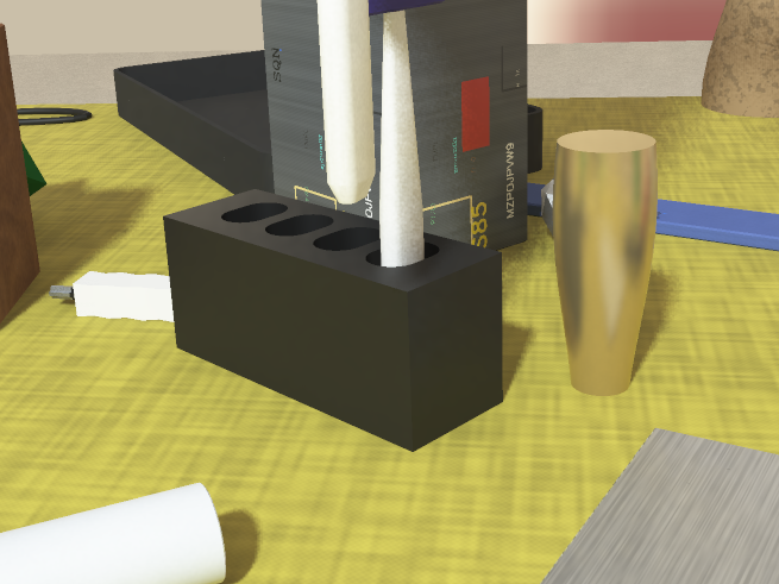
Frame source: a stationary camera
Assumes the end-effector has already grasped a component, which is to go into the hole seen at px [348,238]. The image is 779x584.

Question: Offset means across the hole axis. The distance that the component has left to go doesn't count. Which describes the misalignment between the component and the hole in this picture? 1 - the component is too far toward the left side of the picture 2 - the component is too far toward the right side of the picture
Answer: 2

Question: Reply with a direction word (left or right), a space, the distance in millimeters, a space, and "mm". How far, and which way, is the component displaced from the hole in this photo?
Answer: right 1.2 mm

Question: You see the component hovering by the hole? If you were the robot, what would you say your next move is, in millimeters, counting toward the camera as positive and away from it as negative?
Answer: -61.1 mm

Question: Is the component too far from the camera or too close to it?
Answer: Too close to the camera, by 61.1 mm.

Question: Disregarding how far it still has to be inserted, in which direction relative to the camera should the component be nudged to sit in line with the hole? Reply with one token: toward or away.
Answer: away
